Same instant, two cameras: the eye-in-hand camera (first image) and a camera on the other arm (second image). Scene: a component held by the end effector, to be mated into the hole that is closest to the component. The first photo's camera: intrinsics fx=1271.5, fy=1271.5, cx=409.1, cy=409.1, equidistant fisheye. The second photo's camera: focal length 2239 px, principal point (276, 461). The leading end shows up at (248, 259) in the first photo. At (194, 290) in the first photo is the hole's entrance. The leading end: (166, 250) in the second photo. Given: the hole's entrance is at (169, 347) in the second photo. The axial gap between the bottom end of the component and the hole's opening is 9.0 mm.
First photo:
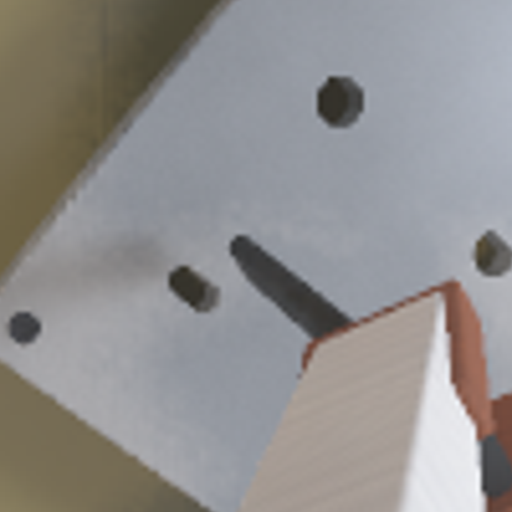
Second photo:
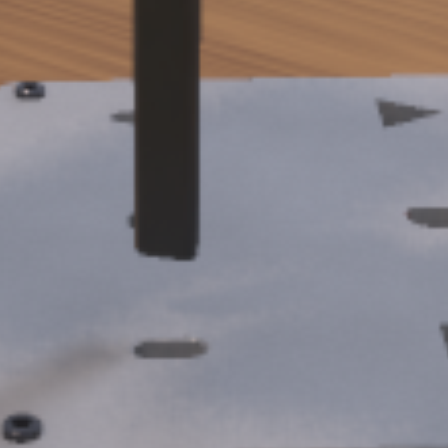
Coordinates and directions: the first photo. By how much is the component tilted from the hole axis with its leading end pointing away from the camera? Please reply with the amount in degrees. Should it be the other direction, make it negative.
2
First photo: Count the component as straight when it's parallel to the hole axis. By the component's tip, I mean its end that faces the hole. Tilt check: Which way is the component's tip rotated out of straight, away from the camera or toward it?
The tip is rotated 2° away from the camera.
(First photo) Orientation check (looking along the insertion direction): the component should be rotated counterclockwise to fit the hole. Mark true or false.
True
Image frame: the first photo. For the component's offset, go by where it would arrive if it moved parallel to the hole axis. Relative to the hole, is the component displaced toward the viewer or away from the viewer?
Away from the viewer
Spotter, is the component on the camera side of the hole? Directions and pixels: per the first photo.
No
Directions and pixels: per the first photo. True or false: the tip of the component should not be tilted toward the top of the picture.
True
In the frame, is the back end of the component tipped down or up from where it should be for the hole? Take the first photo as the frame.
down
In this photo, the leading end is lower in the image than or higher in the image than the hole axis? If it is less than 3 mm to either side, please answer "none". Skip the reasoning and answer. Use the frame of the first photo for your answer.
Higher
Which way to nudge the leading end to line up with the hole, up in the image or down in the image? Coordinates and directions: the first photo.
Down
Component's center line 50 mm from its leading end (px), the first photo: (391, 380)
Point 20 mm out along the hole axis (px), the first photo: (246, 314)
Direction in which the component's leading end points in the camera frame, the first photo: [-0.40, -0.35, 0.85]
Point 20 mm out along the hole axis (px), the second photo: (168, 189)
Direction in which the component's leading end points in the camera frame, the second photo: [-0.03, 0.78, 0.63]
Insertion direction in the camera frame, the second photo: [-0.02, 0.86, 0.52]
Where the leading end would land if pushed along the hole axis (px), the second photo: (167, 319)
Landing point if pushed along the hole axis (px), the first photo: (224, 250)
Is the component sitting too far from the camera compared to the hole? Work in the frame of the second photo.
Yes
